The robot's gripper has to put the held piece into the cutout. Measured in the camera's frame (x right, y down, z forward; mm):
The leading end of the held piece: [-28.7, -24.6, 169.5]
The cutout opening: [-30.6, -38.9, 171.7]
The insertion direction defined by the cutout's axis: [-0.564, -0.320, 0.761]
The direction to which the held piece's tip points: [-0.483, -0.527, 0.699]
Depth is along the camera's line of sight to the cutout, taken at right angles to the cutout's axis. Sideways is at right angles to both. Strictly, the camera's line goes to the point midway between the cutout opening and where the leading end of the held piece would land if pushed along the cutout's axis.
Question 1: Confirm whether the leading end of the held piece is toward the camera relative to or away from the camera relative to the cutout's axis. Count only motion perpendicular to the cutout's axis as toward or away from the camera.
away
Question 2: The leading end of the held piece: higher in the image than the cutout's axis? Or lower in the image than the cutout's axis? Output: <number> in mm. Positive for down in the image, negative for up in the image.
12.2
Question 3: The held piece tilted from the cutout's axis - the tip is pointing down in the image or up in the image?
up
